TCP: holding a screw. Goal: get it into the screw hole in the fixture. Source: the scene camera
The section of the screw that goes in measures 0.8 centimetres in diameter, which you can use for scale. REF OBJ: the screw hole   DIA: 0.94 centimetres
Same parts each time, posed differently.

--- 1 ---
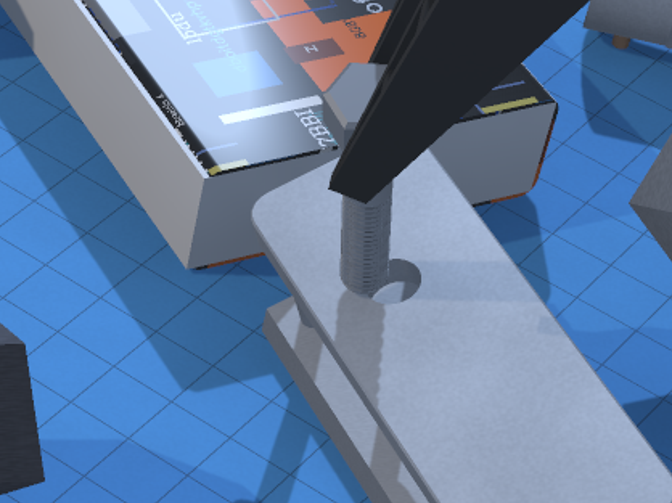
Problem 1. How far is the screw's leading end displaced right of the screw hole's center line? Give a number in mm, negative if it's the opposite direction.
-4.2

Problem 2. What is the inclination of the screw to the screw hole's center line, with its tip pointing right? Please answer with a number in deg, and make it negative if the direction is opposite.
-10
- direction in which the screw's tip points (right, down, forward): [0.11, 0.54, 0.83]

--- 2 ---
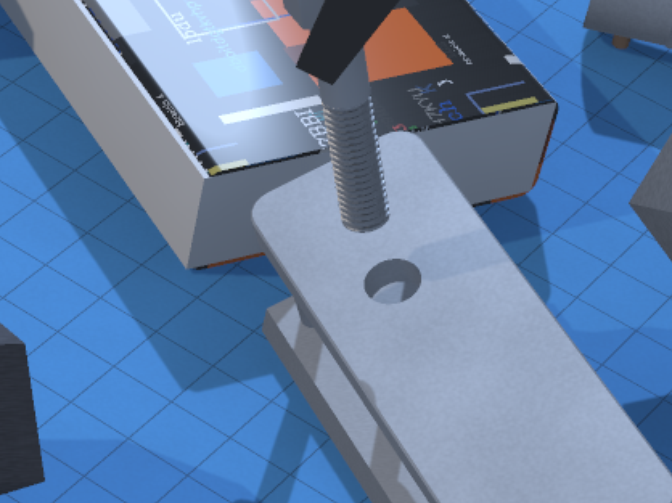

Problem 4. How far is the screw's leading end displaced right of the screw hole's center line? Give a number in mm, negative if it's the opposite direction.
-1.6

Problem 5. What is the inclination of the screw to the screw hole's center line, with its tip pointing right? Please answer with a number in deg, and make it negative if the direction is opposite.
-4
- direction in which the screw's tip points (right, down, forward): [0.22, 0.75, 0.62]

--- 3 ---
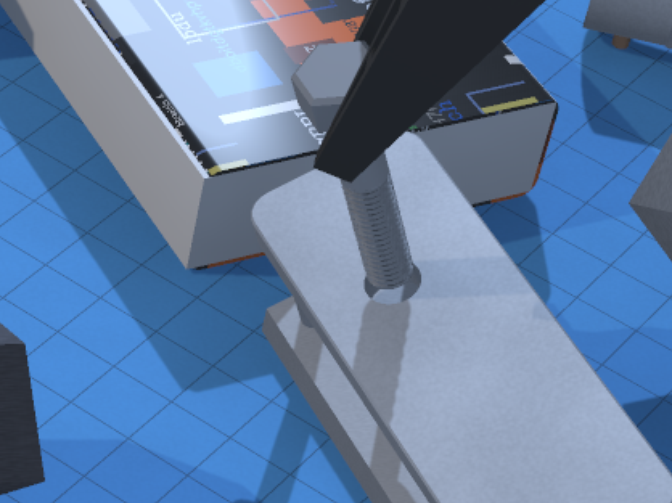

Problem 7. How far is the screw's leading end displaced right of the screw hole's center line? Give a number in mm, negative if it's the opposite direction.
0.0

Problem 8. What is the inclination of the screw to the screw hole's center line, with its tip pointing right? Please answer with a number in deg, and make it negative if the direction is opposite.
0
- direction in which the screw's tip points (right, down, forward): [0.29, 0.61, 0.74]

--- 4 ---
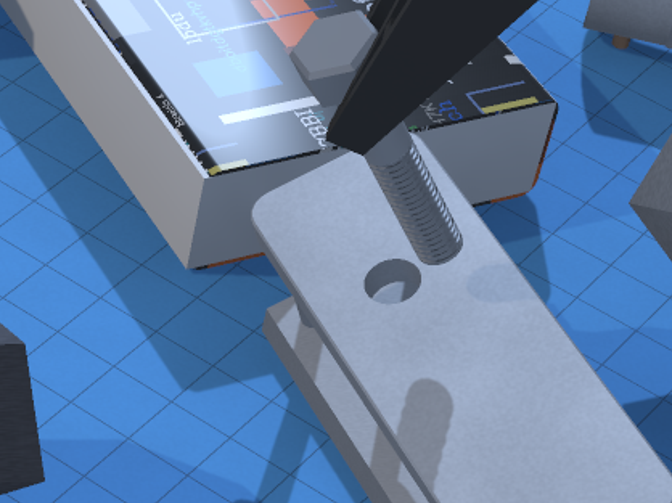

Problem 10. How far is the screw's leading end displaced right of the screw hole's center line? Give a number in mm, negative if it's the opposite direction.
8.6

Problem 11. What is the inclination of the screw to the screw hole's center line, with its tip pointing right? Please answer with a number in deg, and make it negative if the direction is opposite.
10
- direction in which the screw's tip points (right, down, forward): [0.45, 0.61, 0.65]

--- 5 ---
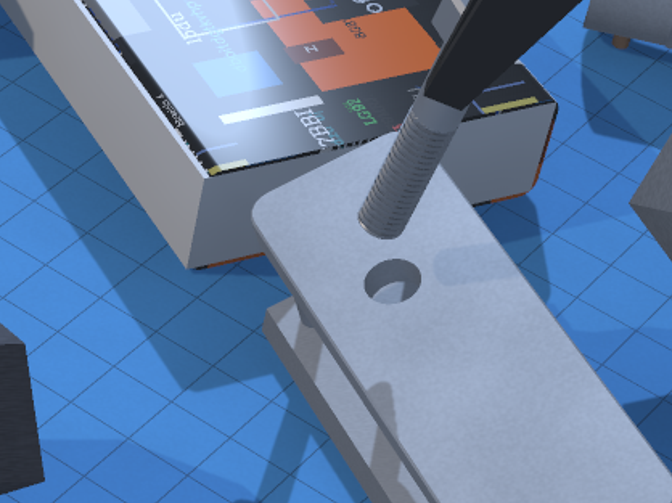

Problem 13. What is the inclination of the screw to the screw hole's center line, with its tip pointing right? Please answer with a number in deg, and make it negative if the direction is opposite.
-30
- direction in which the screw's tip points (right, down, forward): [-0.23, 0.65, 0.73]

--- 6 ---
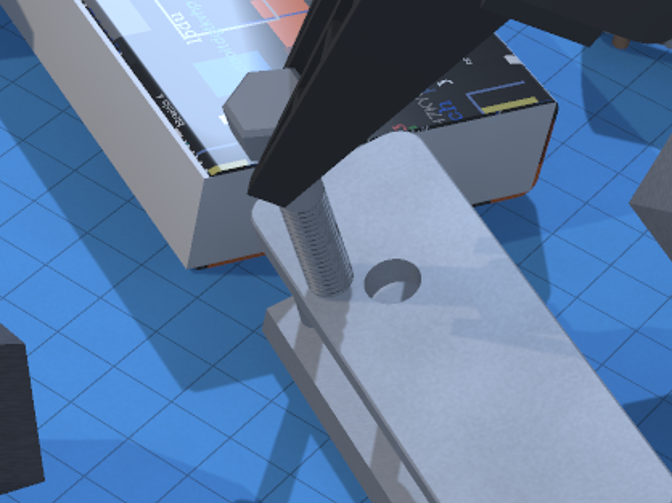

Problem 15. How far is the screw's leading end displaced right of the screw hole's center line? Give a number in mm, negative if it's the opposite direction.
-9.5

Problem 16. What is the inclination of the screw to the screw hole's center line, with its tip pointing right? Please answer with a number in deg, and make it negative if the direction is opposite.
2
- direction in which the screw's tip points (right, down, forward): [0.31, 0.54, 0.78]

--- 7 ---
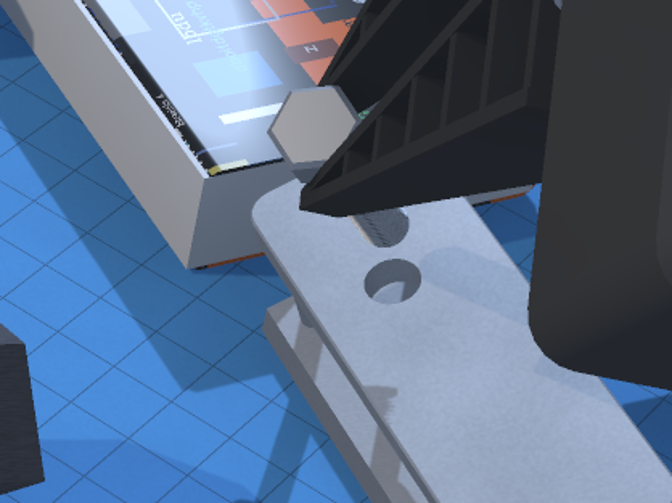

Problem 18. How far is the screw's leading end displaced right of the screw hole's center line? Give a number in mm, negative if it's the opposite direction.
1.2

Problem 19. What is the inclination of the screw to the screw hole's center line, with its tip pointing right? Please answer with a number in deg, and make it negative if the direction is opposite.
8
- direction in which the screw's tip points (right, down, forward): [0.36, 0.27, 0.89]

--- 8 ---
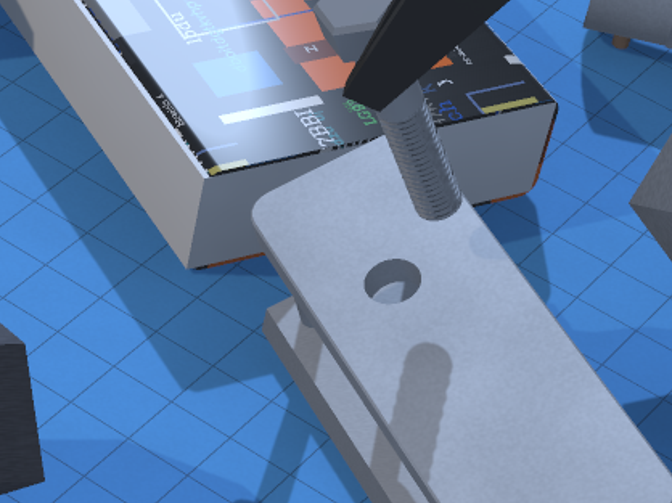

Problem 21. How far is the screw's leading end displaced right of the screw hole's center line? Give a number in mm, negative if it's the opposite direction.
10.2

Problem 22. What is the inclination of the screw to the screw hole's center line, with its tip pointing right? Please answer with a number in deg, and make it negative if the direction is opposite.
5
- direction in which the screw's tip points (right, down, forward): [0.38, 0.60, 0.71]
